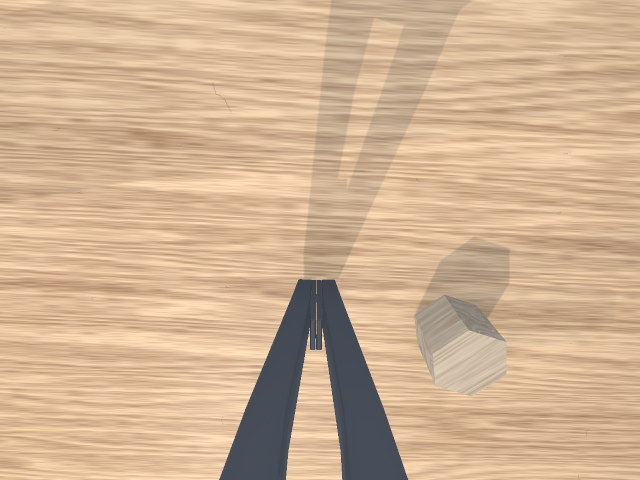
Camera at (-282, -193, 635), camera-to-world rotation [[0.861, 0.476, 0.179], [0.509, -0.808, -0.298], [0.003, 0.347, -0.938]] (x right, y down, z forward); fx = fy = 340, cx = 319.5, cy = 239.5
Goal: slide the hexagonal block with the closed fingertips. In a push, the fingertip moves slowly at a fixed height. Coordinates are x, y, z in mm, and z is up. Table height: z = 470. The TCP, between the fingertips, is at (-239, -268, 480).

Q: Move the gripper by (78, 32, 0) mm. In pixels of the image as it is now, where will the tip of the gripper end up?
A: (475, 312)

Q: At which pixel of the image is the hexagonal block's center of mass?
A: (457, 343)

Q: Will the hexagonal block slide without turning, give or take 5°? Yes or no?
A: No
